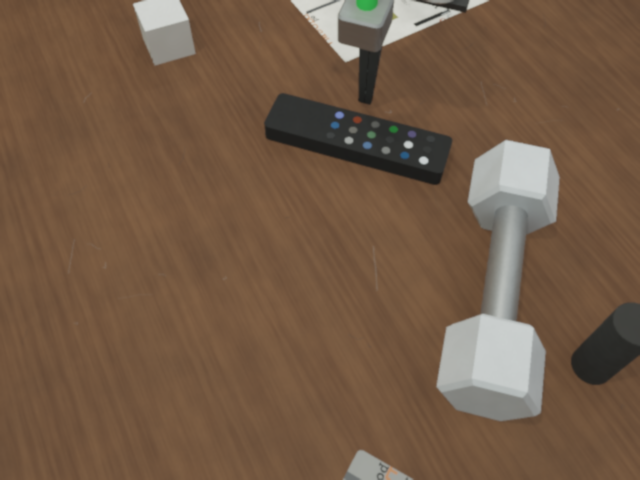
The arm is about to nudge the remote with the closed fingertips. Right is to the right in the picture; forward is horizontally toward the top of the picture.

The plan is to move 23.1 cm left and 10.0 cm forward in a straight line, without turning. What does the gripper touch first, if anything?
The plastic cube
